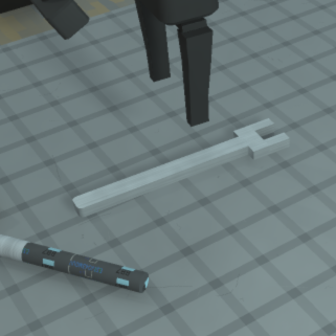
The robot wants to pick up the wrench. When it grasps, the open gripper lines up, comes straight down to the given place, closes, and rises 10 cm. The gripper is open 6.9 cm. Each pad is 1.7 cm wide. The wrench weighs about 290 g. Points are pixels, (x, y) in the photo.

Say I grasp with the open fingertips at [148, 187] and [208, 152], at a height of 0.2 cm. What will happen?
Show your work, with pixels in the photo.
Way in: a finger hits the wrench at [149, 183].
Answer: A finger hits the wrench on the way in.
